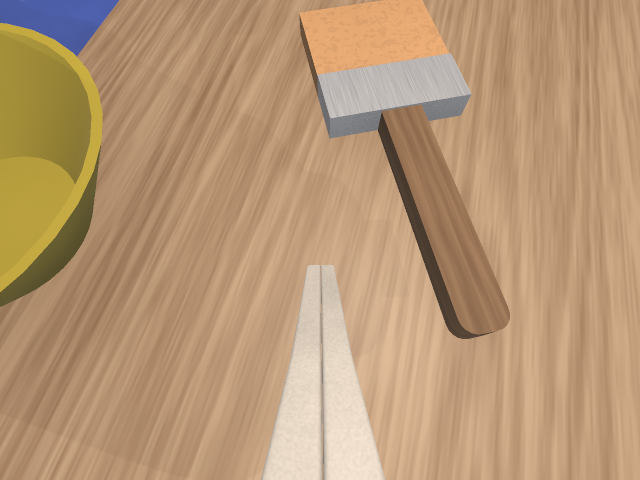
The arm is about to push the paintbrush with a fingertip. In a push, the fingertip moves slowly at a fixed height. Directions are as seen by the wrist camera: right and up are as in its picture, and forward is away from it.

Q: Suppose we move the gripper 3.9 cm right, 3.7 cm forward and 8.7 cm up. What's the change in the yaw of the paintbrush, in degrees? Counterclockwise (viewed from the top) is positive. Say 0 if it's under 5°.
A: 0

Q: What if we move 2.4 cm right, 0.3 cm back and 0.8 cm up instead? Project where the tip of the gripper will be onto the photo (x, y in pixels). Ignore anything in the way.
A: [386, 250]

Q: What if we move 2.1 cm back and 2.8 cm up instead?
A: [320, 184]

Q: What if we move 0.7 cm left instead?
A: [301, 270]
